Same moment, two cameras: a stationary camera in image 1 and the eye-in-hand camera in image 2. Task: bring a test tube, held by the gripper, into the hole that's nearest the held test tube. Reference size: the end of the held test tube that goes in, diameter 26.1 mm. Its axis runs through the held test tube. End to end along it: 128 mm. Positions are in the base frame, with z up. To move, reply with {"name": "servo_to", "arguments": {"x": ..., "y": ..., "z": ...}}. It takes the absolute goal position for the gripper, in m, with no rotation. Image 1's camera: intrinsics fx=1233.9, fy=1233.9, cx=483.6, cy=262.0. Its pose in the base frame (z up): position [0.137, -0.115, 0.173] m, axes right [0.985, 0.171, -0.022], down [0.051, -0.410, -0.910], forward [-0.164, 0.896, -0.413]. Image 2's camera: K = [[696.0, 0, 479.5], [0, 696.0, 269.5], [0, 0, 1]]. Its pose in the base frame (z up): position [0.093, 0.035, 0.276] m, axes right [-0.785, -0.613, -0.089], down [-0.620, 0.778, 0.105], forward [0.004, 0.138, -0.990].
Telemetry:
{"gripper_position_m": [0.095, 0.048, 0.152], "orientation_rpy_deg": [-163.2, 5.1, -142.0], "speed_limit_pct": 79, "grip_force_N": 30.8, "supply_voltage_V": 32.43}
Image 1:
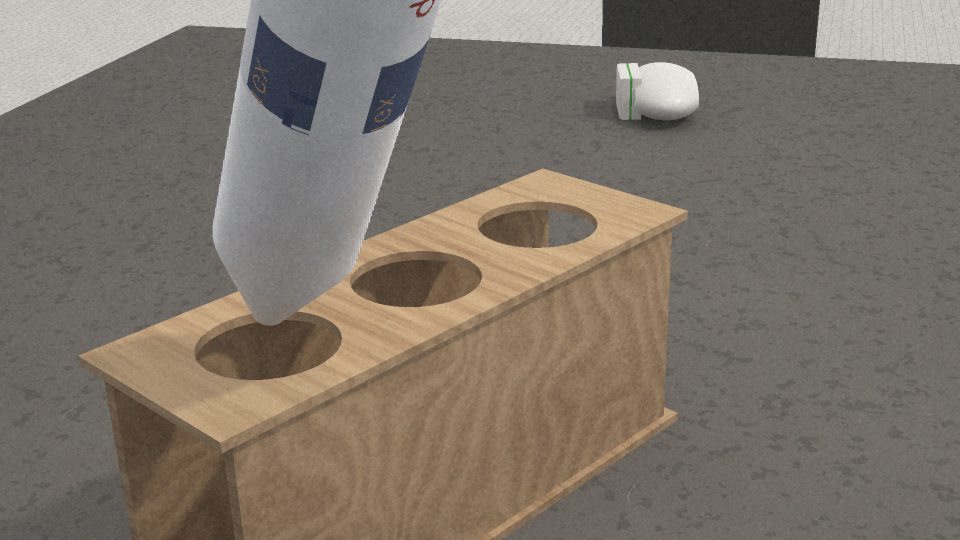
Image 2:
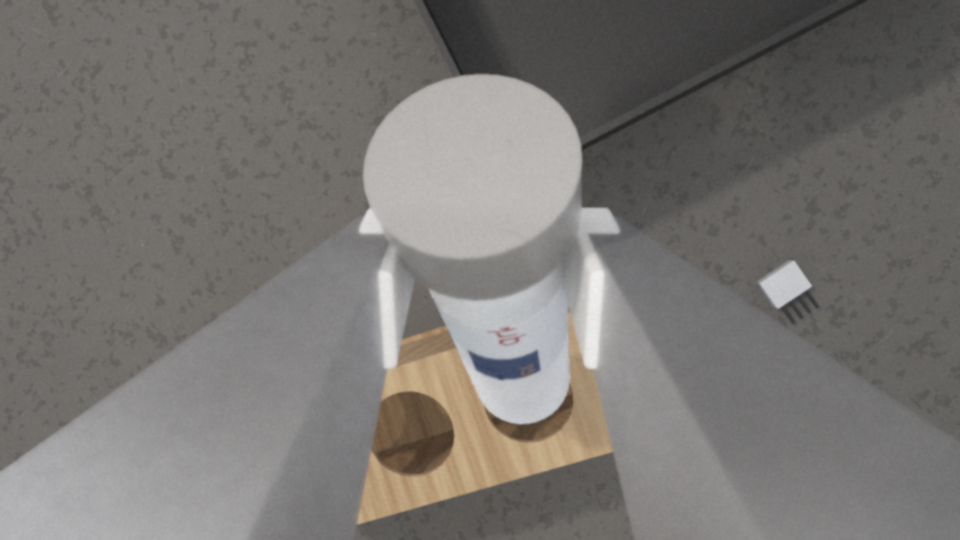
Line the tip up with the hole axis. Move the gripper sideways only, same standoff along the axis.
{"name": "servo_to", "arguments": {"x": 0.094, "y": 0.050, "z": 0.152}}

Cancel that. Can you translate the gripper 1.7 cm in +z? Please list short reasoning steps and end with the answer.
Now at [0.095, 0.048, 0.152]
Move by [0.000, 0.000, 0.017]
x: 0.095 + 0.000 = 0.095
y: 0.048 + 0.000 = 0.048
z: 0.152 + 0.017 = 0.169
Answer: {"name": "servo_to", "arguments": {"x": 0.095, "y": 0.048, "z": 0.169}}

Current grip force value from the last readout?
30.8 N
